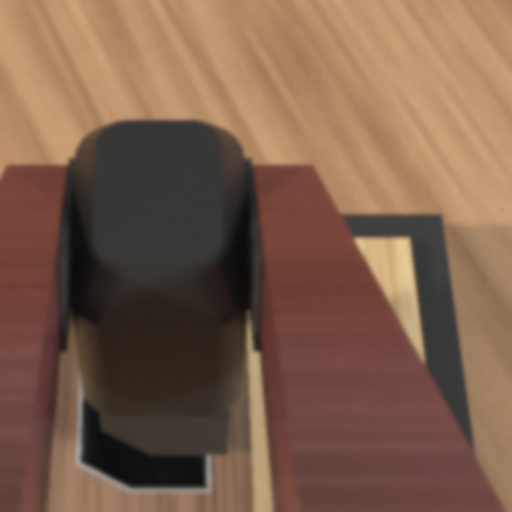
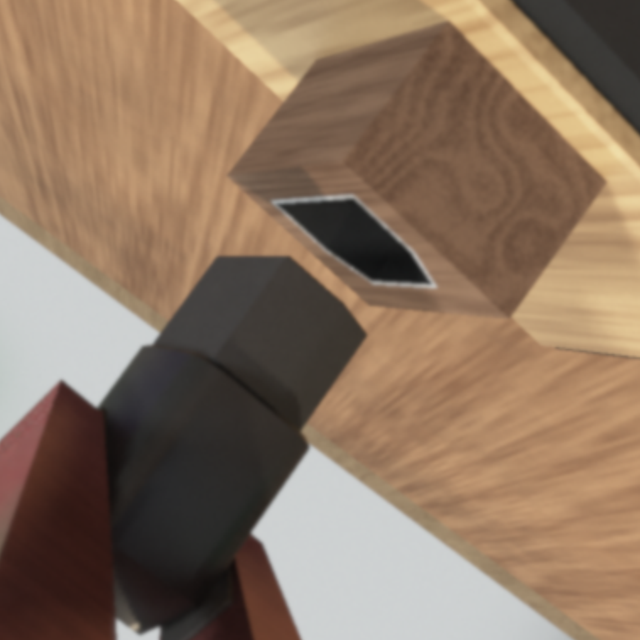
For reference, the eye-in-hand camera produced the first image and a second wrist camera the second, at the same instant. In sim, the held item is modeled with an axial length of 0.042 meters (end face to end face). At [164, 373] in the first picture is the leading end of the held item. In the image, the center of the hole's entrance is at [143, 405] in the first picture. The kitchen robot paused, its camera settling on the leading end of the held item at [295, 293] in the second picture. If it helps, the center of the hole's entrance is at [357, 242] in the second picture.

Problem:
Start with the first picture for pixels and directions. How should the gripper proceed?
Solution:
Shift the held item 2.5 mm to the left. Then slide it straight in.
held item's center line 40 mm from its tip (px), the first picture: [158, 200]
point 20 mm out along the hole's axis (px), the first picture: [142, 331]
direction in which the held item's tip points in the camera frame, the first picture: [0.02, 0.62, 0.79]
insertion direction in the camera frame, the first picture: [0.00, 0.63, 0.78]
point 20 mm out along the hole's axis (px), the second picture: [258, 375]
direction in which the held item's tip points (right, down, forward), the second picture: [0.59, -0.79, 0.17]
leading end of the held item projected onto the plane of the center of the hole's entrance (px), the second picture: [343, 228]
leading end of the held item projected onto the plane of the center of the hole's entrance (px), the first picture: [163, 407]
